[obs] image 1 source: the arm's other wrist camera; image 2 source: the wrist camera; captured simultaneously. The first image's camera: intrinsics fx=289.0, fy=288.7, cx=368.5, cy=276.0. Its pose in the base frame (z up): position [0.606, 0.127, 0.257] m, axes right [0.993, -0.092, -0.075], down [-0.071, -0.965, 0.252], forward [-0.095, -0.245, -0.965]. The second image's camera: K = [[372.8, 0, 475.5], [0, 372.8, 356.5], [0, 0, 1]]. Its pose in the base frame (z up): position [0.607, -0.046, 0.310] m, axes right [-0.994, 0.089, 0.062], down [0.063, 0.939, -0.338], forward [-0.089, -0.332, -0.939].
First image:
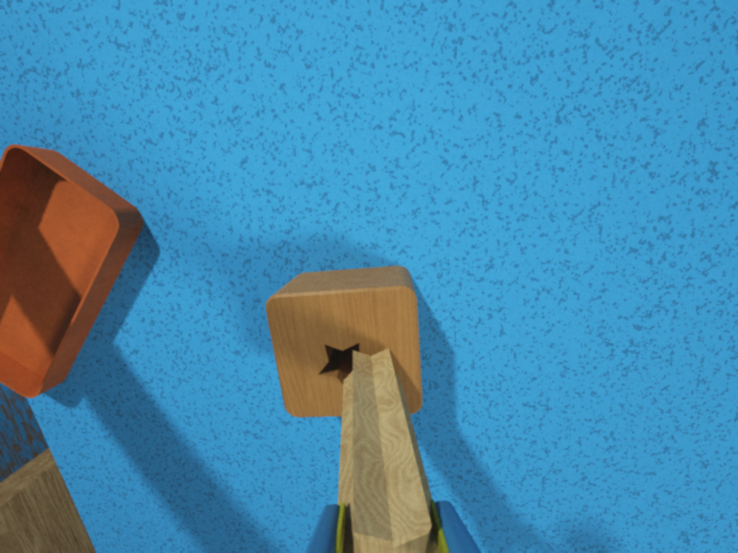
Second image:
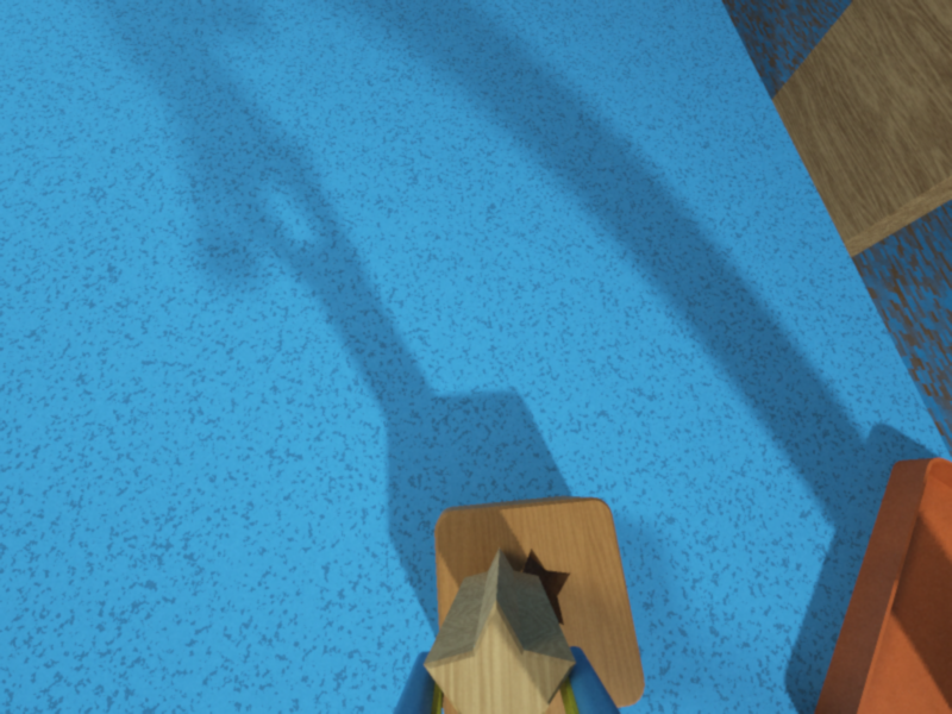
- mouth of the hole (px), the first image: (344, 365)
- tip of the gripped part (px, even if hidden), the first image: (371, 369)
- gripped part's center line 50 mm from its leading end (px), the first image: (377, 420)
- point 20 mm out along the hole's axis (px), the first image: (339, 381)
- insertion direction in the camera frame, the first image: [0.07, -0.25, 0.96]
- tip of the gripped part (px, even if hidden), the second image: (501, 590)
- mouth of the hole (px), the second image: (536, 591)
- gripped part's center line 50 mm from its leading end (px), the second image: (501, 617)
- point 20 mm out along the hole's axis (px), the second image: (544, 600)
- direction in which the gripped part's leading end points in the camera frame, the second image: [0.07, 0.35, 0.94]
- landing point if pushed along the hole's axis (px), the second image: (501, 589)
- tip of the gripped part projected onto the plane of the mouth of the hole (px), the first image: (371, 367)

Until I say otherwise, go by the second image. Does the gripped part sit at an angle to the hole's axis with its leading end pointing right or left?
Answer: right

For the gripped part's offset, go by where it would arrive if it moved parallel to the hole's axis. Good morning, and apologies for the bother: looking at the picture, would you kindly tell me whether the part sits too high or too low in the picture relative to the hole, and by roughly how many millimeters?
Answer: Too high, by 1.3 mm

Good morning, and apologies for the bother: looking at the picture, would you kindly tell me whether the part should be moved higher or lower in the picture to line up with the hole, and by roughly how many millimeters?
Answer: Lower, by 1.3 mm

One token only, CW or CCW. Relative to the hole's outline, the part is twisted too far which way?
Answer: CW

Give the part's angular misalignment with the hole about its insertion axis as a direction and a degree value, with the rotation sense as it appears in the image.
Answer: clockwise 3.2 deg

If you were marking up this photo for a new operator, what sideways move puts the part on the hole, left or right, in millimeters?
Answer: Right, 20.3 mm

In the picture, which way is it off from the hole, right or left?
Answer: left

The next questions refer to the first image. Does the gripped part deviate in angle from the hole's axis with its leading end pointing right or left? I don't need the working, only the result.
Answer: left
